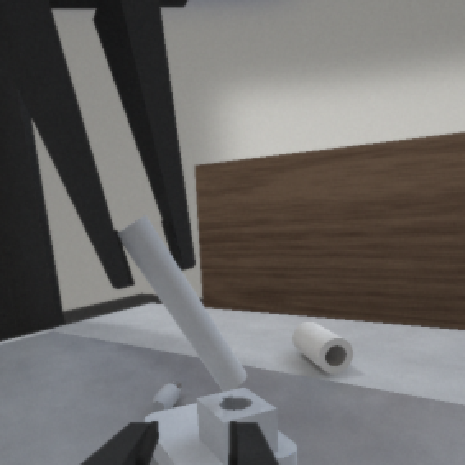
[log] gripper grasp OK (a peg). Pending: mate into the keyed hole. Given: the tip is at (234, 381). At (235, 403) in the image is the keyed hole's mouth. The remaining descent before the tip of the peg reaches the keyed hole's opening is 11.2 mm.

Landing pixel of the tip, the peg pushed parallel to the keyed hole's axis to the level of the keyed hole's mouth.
(235, 403)
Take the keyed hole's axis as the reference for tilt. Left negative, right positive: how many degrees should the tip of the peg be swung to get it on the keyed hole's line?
-28°
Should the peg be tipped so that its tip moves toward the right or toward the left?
Its tip should move toward the left.
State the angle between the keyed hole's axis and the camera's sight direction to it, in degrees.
66
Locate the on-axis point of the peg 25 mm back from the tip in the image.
(206, 339)
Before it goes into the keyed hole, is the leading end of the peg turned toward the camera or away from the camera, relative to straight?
away
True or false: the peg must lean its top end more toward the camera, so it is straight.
False
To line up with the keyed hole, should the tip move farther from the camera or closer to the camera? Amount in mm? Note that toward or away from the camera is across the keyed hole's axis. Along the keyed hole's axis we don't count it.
0.0 mm
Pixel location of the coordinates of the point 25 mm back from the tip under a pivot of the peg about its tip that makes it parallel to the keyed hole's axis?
(231, 330)
